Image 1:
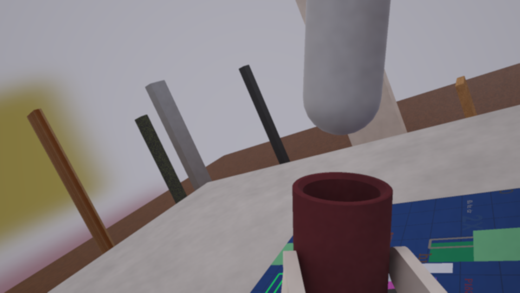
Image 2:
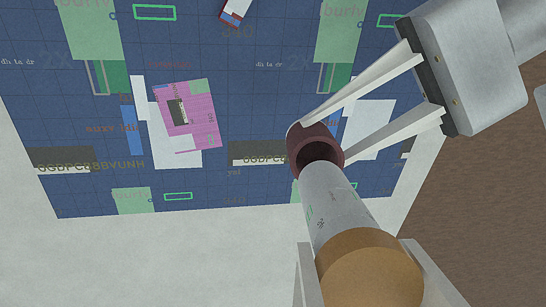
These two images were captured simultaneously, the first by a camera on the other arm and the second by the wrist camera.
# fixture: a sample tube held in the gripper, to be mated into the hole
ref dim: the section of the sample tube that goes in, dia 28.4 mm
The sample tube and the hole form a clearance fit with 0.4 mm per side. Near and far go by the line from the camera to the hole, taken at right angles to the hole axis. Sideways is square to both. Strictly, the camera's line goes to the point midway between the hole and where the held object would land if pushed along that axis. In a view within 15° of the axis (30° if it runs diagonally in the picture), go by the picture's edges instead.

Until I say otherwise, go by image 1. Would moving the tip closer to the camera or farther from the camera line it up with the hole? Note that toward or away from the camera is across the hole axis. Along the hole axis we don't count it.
Closer
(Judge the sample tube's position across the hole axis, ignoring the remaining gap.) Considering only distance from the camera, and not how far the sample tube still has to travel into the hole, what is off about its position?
It is too far from the camera
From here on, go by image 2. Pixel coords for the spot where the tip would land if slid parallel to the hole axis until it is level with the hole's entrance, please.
[313, 164]
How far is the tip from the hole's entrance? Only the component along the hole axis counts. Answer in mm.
19.9 mm
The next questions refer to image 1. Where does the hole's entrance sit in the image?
[340, 185]
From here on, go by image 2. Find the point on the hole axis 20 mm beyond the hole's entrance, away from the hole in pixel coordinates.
[322, 173]
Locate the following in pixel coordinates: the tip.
[318, 176]
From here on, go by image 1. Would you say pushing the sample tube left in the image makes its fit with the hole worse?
Yes
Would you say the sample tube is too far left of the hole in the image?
Yes
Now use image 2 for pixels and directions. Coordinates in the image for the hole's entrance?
[317, 162]
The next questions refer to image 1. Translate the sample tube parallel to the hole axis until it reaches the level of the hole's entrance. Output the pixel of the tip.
[338, 183]
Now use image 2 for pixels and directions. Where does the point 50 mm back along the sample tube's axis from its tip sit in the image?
[333, 211]
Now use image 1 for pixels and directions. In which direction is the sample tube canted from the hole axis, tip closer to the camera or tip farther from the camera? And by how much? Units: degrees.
Farther, 1°
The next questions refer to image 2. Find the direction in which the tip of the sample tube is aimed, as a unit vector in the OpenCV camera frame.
[-0.03, -0.28, 0.96]
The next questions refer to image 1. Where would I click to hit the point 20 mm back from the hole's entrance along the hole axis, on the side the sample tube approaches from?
[341, 134]
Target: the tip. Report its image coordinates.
[338, 133]
